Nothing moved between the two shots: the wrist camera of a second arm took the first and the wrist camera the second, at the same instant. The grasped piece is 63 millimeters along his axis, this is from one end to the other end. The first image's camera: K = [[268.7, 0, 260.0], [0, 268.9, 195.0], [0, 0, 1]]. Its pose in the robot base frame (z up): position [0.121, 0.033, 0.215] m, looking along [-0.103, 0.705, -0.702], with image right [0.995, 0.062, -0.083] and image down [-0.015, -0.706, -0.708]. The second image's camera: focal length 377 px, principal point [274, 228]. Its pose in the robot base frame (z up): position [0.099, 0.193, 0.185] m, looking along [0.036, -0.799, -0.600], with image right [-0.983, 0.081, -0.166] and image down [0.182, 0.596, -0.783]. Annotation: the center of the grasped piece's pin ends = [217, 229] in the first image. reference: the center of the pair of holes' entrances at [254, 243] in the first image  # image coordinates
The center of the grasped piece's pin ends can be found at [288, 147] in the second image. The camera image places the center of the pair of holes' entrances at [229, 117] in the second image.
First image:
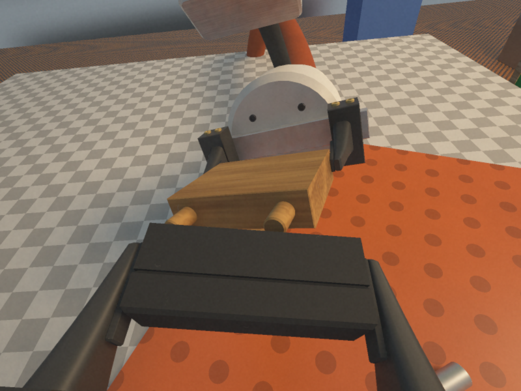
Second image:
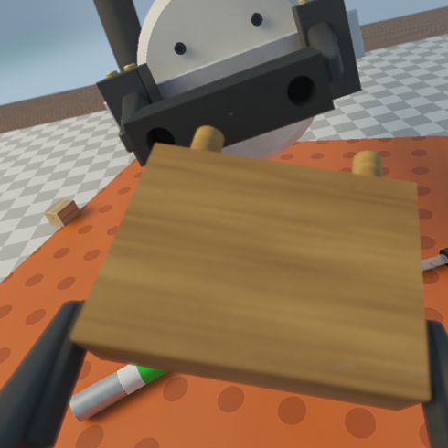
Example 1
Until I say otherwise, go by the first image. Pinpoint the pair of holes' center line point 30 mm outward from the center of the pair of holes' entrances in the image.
[259, 173]
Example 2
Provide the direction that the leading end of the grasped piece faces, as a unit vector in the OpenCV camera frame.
[-0.36, 0.42, -0.83]
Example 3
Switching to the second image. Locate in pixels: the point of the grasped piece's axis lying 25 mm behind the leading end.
[275, 220]
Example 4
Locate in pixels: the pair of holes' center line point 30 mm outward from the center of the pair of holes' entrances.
[224, 148]
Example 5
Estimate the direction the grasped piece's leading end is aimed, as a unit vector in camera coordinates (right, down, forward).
[0.15, -0.84, 0.53]
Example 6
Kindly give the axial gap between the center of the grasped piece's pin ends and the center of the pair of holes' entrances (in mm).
10.7
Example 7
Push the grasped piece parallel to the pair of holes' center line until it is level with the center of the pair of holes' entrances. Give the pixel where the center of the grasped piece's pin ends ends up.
[285, 136]
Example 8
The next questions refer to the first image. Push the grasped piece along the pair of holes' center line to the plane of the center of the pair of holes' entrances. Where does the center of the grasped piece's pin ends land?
[213, 255]
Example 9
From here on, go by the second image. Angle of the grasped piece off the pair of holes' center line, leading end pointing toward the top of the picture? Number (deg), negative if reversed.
27.5
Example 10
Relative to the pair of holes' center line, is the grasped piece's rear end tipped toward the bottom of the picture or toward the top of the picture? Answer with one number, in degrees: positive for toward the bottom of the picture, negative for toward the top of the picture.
27.5
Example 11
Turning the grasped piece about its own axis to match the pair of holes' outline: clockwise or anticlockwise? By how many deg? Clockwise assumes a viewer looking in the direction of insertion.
22.7 degrees anticlockwise
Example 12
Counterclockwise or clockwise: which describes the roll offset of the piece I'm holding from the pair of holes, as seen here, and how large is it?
Clockwise, 22.7°.
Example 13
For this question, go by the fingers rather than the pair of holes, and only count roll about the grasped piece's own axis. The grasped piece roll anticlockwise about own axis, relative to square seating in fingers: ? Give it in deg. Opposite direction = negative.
0.4
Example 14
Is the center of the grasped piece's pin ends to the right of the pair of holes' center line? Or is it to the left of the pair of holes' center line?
Right
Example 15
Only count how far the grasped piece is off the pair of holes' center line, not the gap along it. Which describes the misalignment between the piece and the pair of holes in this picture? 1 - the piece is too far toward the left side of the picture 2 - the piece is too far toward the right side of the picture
2
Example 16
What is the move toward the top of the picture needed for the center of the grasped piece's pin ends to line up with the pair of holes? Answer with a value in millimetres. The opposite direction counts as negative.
6.2
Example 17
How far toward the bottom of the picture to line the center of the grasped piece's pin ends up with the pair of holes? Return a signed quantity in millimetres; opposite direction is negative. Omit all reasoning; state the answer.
-6.2
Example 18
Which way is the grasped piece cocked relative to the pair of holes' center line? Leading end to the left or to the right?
Right
